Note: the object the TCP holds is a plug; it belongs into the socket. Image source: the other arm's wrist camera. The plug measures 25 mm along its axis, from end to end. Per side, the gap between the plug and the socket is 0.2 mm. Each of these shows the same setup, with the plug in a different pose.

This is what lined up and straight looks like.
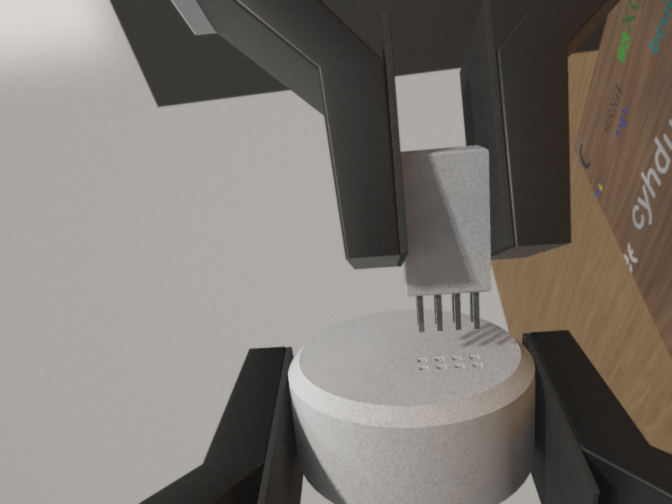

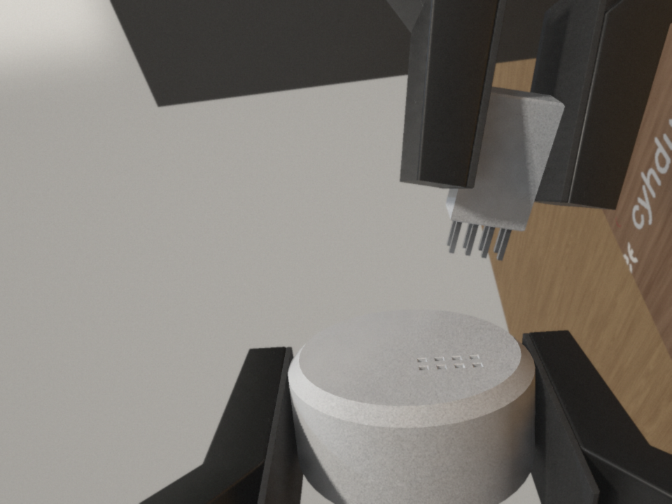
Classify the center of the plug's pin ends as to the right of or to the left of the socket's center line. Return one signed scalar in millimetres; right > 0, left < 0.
4.2
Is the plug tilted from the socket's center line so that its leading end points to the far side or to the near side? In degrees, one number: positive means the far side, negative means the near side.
9.7

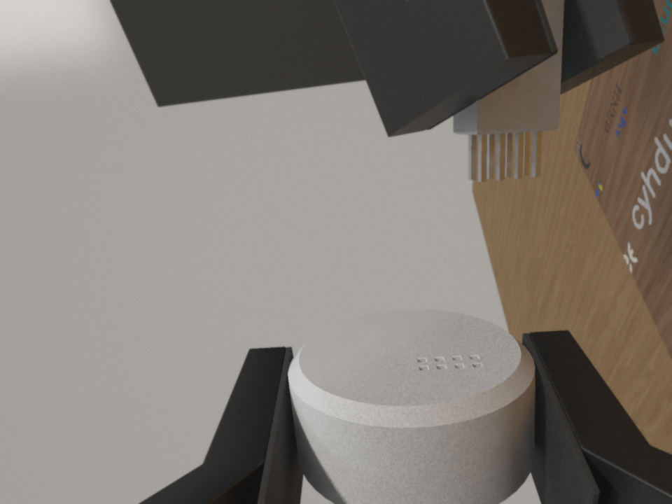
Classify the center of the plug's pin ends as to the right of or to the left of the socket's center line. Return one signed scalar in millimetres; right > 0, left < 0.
7.9
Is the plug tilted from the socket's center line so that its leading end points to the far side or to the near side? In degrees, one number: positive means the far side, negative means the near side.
-1.8
